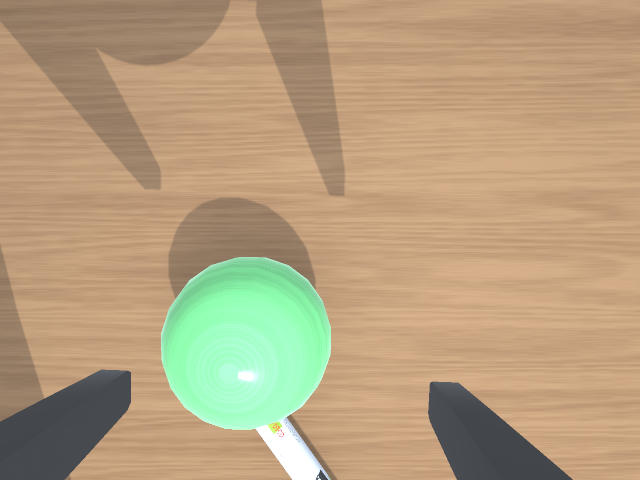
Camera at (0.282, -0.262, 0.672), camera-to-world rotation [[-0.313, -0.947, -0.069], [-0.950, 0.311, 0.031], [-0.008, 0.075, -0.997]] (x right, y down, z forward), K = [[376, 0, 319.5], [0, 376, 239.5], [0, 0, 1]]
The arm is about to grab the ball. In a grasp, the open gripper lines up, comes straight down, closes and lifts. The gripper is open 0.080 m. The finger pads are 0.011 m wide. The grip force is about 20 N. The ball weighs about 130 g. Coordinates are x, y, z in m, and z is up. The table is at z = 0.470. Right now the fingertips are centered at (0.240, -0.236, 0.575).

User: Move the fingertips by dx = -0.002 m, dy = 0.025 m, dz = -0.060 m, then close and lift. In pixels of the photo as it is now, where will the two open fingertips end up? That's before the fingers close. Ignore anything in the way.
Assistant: (149, 343) and (334, 349)

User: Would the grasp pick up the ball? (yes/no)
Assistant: yes

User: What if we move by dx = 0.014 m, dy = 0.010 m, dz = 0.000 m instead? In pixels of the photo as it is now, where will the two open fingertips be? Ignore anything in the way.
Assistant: (76, 352) and (376, 362)

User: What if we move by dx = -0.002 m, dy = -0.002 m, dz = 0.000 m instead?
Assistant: (139, 390) and (437, 401)

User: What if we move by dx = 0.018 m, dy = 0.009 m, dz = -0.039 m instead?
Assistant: (145, 300) and (362, 307)

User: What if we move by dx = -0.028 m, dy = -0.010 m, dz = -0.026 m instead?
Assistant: (223, 418) and (458, 427)

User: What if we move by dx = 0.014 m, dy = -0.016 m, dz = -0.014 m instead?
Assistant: (188, 305) and (453, 315)

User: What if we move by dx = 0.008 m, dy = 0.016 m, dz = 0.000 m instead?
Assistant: (65, 377) and (363, 388)

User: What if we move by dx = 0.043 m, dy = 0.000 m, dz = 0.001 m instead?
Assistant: (71, 235) and (380, 246)
